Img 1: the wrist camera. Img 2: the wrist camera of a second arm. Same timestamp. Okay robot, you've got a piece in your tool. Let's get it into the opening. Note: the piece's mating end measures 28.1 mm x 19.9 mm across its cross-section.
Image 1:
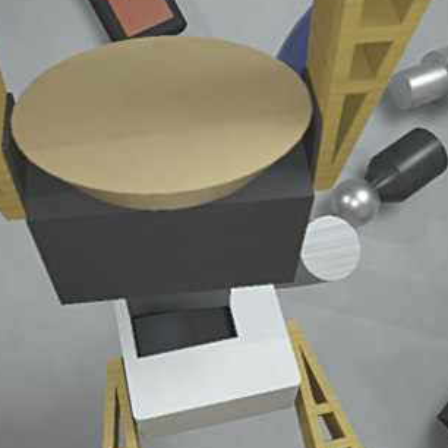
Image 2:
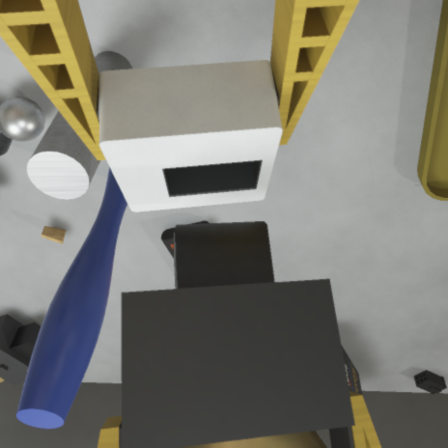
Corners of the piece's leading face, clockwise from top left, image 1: [127, 256], [219, 247], [227, 305], [131, 314]
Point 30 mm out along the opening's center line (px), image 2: [222, 268]
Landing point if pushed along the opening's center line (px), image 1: [179, 306]
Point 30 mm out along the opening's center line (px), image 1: [175, 267]

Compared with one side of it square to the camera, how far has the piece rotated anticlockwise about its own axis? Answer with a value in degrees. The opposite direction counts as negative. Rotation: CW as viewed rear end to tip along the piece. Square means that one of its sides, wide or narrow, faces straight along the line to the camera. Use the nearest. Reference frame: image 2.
-8
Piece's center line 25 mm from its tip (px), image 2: [224, 311]

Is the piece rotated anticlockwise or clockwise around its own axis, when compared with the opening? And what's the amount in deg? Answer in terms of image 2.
6° clockwise

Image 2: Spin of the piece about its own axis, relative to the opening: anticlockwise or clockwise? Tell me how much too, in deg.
6° clockwise
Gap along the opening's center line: 18 mm
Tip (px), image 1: [176, 280]
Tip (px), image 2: [217, 232]

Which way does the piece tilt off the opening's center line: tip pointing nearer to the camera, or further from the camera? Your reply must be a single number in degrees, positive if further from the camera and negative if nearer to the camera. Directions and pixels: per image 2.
0
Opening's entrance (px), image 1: [180, 314]
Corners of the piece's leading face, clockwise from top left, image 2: [176, 224], [264, 220], [253, 239], [175, 243]

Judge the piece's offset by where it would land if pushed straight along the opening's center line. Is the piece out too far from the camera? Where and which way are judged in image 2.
Yes

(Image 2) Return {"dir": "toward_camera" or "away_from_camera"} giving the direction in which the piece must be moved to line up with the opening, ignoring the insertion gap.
{"dir": "toward_camera"}
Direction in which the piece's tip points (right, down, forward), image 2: [-0.09, -0.93, 0.36]
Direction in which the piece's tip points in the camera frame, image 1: [-0.02, 0.48, 0.88]
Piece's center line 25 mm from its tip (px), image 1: [173, 234]
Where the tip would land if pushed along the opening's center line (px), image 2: [212, 183]
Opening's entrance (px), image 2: [212, 179]

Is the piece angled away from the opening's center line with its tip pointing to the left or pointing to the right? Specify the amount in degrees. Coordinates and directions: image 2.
1° right

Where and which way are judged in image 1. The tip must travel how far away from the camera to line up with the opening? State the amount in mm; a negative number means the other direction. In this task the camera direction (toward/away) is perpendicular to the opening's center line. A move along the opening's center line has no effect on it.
-3

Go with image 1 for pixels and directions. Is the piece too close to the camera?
No.
